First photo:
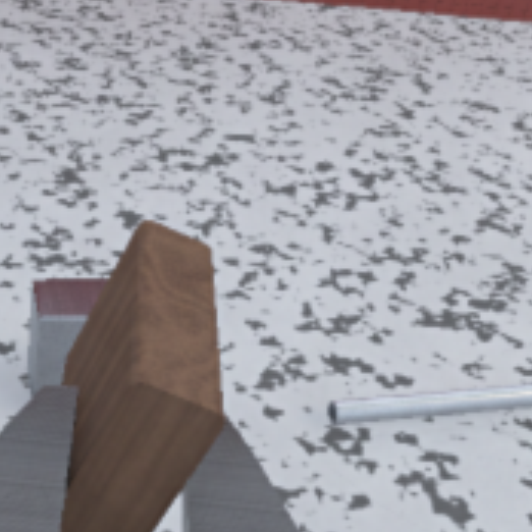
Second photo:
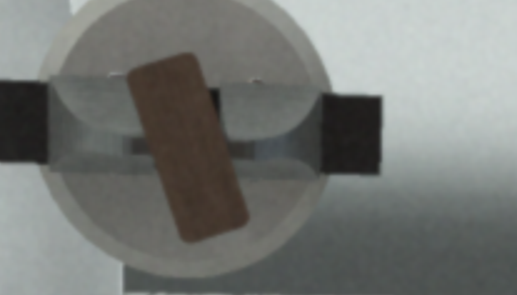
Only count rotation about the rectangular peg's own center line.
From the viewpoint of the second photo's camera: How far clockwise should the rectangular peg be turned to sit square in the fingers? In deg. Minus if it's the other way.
19.4
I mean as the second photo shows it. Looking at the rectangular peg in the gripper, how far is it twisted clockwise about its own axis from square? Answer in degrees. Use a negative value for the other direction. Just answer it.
-19.4
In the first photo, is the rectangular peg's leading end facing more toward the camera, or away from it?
away
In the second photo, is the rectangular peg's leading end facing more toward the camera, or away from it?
toward
